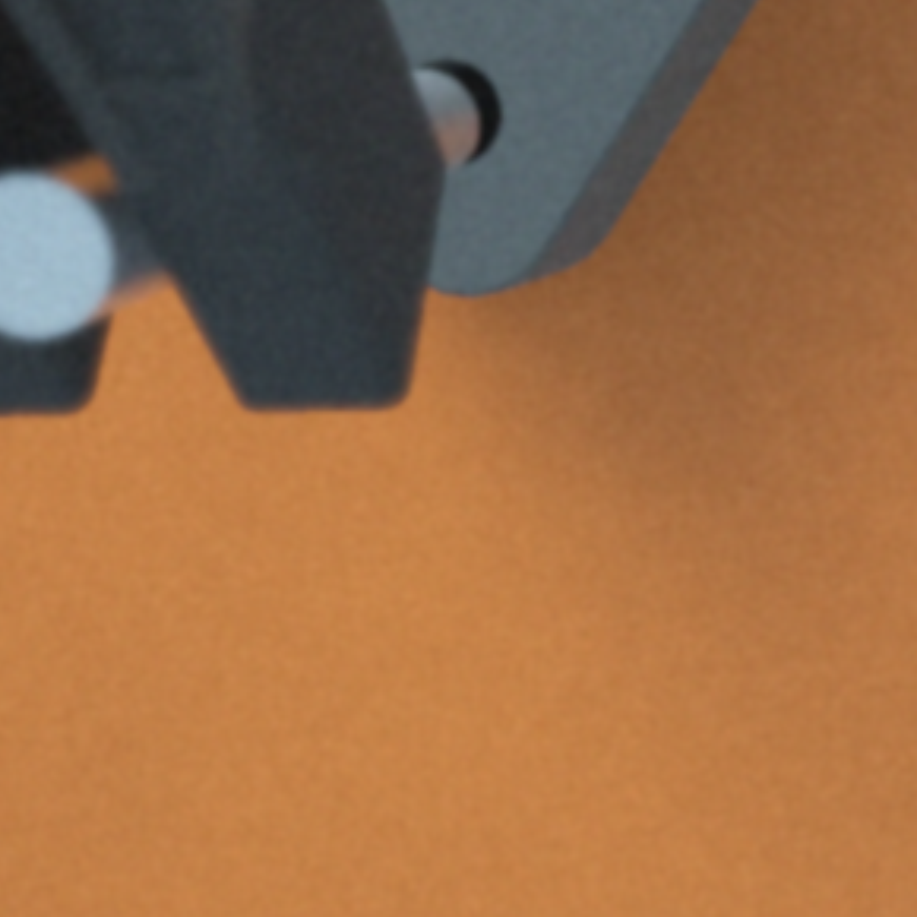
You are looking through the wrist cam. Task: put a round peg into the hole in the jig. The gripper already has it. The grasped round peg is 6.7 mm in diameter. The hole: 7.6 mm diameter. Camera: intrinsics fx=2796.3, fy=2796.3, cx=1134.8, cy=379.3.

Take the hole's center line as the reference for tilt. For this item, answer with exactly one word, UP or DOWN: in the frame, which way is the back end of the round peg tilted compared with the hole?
DOWN
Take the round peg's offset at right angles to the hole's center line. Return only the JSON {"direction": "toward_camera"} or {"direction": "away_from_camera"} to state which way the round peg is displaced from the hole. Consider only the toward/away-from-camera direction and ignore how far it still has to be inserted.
{"direction": "toward_camera"}
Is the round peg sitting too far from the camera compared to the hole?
No
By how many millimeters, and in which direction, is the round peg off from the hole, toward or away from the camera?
4.9 mm toward the camera
